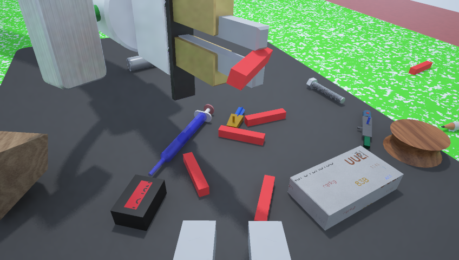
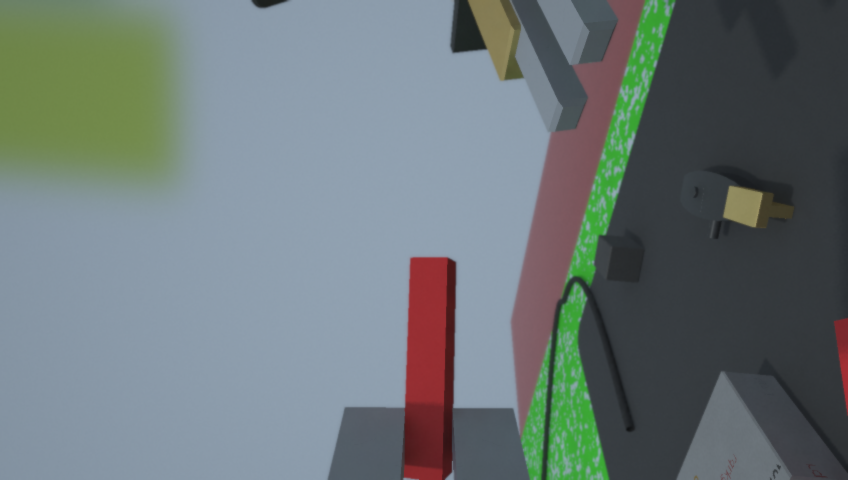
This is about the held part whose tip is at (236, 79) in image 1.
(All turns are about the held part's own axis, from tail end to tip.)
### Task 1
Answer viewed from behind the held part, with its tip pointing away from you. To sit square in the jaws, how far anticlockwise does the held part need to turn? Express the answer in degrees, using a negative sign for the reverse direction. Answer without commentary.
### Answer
-17
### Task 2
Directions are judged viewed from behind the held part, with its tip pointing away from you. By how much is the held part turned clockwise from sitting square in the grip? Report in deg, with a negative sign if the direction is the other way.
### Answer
-17
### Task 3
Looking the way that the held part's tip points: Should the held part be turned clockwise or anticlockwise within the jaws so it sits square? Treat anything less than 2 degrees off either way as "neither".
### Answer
clockwise
